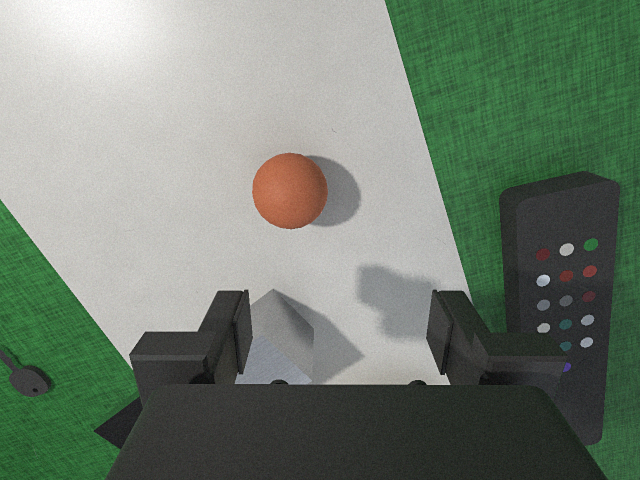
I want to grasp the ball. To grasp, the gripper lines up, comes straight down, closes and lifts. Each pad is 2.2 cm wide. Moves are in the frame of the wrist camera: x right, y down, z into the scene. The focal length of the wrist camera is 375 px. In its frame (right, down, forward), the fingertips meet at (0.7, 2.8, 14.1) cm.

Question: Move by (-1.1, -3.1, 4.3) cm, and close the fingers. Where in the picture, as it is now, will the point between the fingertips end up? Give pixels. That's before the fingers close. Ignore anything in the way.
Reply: (311, 233)

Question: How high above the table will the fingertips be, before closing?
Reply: 2.7 cm

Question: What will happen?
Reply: It slips out as the fingers close.
